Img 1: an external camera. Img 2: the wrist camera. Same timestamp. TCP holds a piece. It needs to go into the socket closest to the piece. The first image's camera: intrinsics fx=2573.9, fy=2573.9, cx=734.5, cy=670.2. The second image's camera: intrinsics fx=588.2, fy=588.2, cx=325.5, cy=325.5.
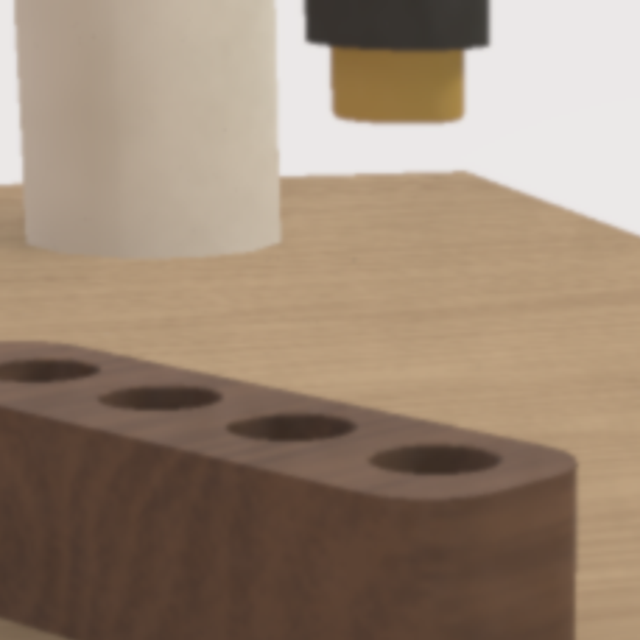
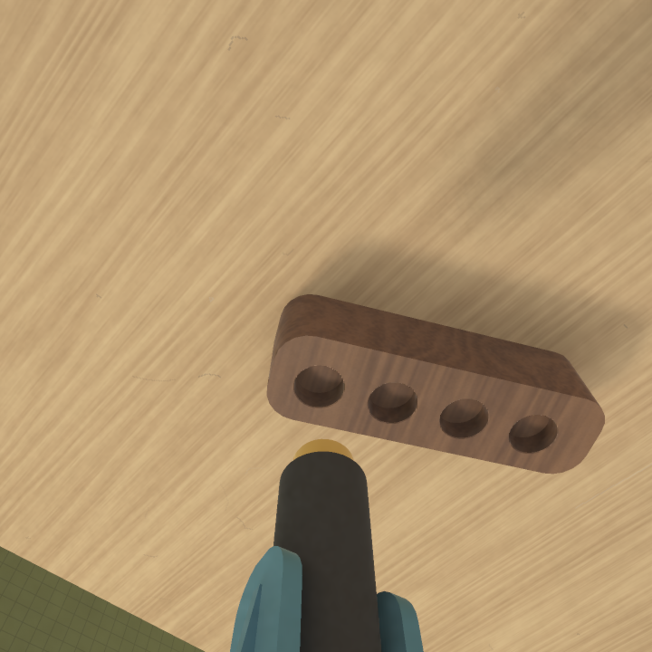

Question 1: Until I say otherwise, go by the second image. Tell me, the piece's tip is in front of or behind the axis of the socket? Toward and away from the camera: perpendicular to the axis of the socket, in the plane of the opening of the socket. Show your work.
The second image: tip at [323, 461], socket at [319, 387]
The first image: tip at [398, 117], socket at [434, 458]
Let g be the gap along the axis, d the offset away from the second image's camera, and s the offset to the right in the second image
s ≈ 1.7 mm
In the second image it looks 21.5 mm out along the axis: 0.57 g + 0.82 d - 0.01 s = 21.5
In the first image it looks 44.9 mm out along the axis: 0.97 g + 0.21 d + 0.11 s = 44.9
Solving: g = 47.6 mm, d = -6.8 mm
So: In front
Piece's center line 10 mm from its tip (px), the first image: [397, 40]
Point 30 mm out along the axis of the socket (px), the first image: [433, 244]
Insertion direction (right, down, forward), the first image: [-0.03, 0.95, 0.31]
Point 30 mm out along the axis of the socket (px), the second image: [318, 440]
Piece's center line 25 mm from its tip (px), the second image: [323, 528]
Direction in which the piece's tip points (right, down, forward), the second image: [0.00, -0.48, 0.88]
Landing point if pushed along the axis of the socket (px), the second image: [323, 372]
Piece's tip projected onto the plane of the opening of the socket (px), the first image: [401, 466]
